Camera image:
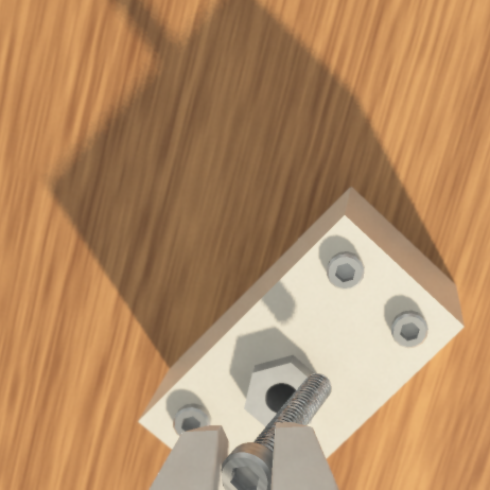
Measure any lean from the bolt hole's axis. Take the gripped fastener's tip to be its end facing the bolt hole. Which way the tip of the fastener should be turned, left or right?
It should be turned to the left.
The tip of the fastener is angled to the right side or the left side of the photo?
It is angled to the right side.
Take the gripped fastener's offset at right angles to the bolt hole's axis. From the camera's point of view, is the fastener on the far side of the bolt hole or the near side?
The near side
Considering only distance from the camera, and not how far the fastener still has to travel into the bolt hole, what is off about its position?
It is too close to the camera
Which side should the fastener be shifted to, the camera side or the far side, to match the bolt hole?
The far side, 4.3 mm.
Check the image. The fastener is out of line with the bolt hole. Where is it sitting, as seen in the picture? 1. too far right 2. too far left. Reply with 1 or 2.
1
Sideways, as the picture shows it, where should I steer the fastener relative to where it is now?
Further left
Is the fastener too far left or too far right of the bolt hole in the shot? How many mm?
Right, 4.5 mm
